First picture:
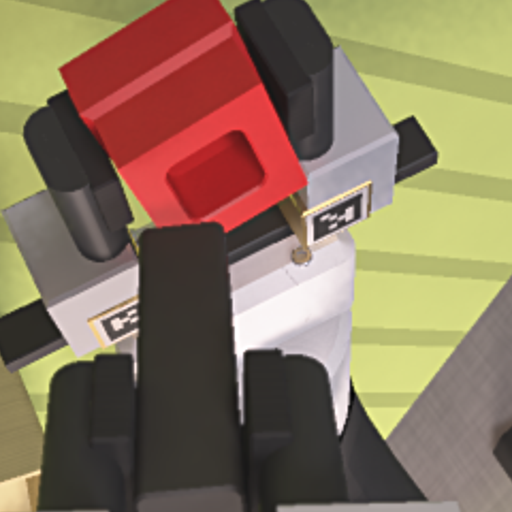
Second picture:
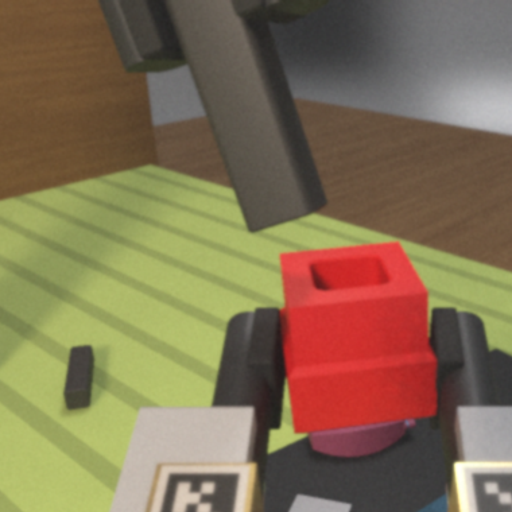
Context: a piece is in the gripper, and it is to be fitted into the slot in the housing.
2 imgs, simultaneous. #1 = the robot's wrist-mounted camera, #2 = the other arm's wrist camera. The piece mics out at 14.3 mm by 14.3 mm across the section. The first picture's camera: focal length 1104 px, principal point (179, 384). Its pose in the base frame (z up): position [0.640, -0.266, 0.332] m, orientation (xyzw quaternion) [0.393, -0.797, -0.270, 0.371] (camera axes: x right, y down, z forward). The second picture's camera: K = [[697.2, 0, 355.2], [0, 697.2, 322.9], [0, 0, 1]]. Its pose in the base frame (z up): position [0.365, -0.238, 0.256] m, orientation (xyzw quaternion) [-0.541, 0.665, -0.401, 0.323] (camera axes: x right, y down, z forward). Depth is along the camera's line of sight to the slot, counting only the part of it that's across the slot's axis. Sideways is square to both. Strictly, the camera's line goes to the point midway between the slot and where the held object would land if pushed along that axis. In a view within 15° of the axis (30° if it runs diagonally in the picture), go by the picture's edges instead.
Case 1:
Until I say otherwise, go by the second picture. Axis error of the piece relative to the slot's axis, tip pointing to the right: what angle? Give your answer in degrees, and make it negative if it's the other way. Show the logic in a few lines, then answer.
Tip at (289, 218)
30 mm back along its center line: (237, 68)
If it were straight, that would be at (275, 61)
The difference has a component of 41.2 px to the left
At about 5.4 px/mm, that's 41.2 / 5.4 = 7.6 mm
Its tail end leans asin(7.6 / 30) = 15° that way, so its tip points to the right
So: 15
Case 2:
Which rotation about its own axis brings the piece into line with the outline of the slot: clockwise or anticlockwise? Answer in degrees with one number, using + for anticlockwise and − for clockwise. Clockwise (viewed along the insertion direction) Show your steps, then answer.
Across its tip, its midline runs from (260, 228) to (320, 209)
Matched to the slot, that would run from (258, 229) to (321, 208)
So it's rolled about 18° clockwise
So: 18
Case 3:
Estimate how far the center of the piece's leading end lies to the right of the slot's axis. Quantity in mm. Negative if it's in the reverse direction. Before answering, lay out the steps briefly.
Tip at (289, 218), slot at (348, 271)
Gap along the axis ≈ 12.6 mm
Pushed straight in, it lands at (295, 275)
Its miss has a component of 53.7 px to the left
Scale that way ≈ 4.75 px/mm
Offset = 53.7 / 4.75 = 11.3 mm
So: -11.3
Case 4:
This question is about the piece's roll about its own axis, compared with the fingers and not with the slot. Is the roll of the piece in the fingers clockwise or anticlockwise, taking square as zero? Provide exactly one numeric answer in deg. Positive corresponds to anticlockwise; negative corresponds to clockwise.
5
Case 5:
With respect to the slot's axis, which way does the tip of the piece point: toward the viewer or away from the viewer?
Toward
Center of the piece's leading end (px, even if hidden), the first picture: (185, 257)
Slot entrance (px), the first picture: (217, 177)
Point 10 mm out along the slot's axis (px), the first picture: (238, 215)
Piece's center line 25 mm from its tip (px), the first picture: (188, 356)
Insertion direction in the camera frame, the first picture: [-0.34, -0.75, 0.57]
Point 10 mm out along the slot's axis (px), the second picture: (346, 226)
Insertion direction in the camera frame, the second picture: [0.04, 0.88, 0.48]
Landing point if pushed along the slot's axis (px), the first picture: (160, 208)
